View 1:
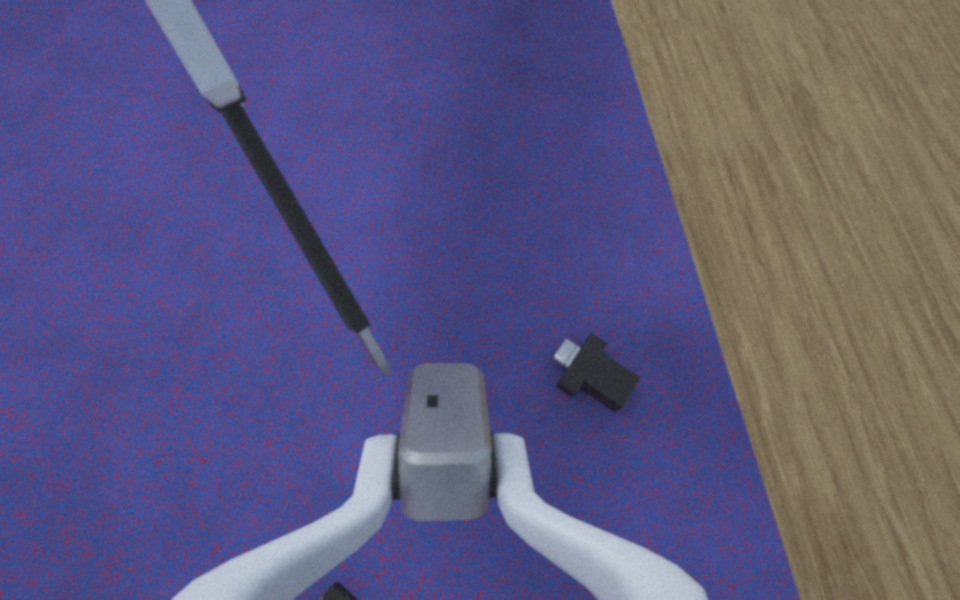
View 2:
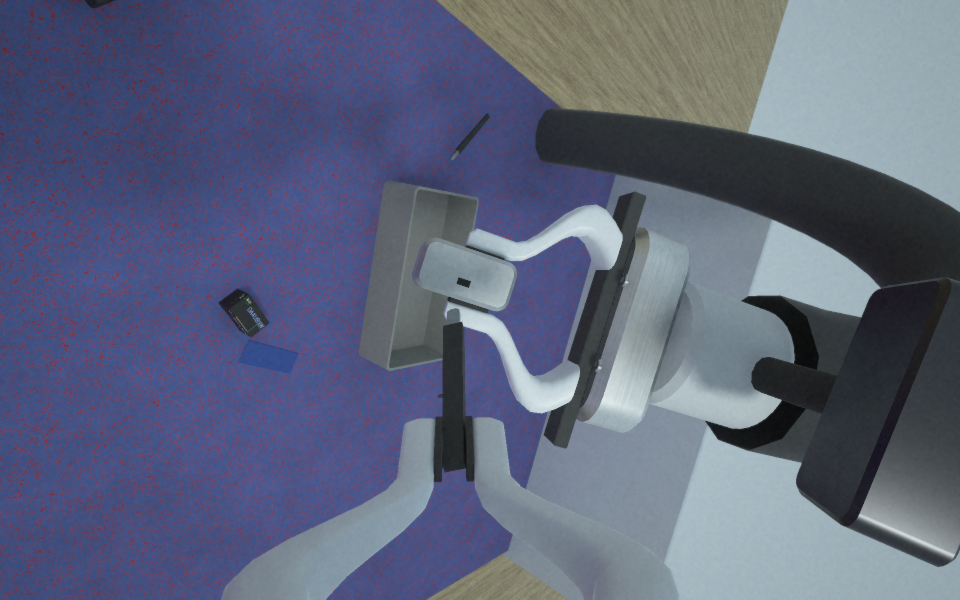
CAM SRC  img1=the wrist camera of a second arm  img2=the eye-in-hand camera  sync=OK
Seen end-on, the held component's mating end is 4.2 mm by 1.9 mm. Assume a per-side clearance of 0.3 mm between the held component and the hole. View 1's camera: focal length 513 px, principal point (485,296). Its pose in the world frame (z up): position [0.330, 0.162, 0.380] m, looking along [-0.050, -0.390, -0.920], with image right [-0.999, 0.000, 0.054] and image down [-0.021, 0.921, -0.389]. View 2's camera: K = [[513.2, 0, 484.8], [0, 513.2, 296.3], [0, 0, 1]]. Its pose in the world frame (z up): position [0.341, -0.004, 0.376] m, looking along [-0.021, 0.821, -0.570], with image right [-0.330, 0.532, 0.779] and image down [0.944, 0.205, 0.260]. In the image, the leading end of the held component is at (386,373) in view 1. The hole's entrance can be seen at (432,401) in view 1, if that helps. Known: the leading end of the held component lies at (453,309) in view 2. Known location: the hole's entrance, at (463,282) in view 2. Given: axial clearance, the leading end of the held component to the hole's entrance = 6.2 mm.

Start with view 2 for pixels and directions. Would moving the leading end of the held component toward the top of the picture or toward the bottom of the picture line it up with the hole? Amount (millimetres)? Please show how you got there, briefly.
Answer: Tip at (453,309), hole at (463,282)
Gap along the axis ≈ 6.2 mm
Pushed straight in, it lands at (451,308)
Its miss has a component of 25.6 px toward the bottom of the picture
Scale that way ≈ 2.85 px/mm
Offset = 25.6 / 2.85 = 9.0 mm
Final answer: Up, 9.0 mm
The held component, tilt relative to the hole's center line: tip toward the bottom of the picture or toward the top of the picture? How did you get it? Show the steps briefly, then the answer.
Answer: Tip at (453,309)
50 mm back along its center line: (453,401)
If it were straight, that would be at (484,325)
The difference has a component of 79.0 px toward the bottom of the picture
At about 4.01 px/mm, that's 79.0 / 4.01 = 19.7 mm
Its tail end leans asin(19.7 / 50) = 23° that way, so its tip points toward the top of the picture
Final answer: Up
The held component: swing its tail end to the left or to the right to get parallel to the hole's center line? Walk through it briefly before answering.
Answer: Tip at (453,309)
50 mm back along its center line: (453,401)
If it were straight, that would be at (484,325)
The difference has a component of 27.0 px to the left
At about 3.98 px/mm, that's 27.0 / 3.98 = 6.8 mm
Its tail end leans asin(6.8 / 50) = 8° that way, so its tip points to the right
Final answer: Right
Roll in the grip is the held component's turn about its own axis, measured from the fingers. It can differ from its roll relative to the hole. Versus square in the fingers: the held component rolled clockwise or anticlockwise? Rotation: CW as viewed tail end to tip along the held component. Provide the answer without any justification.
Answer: Anticlockwise
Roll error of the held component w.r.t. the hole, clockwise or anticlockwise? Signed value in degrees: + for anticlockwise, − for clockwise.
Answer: +33
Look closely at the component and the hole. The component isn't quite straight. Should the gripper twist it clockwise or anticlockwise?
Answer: clockwise
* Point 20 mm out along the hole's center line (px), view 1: (432,319)
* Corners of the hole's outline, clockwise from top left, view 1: (427,394), (438,394), (438,407), (426,407)
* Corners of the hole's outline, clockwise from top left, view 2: (458,277), (471,281), (468,288), (456,283)
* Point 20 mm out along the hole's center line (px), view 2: (474,284)
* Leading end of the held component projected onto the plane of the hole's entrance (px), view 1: (387,397)
